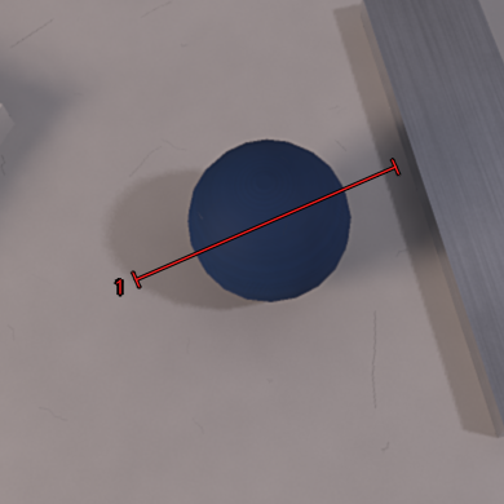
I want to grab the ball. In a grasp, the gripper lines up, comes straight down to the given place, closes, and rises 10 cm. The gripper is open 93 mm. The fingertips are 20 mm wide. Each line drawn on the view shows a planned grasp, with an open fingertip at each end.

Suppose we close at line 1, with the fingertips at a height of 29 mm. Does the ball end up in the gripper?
Yes.
